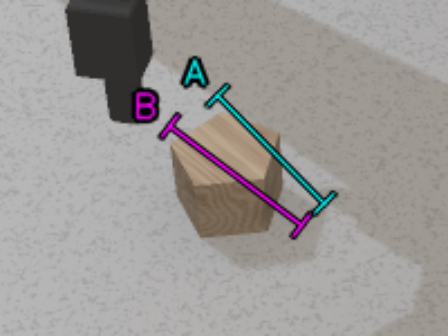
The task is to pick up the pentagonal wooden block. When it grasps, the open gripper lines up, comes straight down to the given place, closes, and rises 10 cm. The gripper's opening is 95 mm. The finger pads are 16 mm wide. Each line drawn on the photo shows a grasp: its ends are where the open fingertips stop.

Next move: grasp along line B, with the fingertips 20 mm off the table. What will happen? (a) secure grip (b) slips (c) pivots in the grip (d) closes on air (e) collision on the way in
a
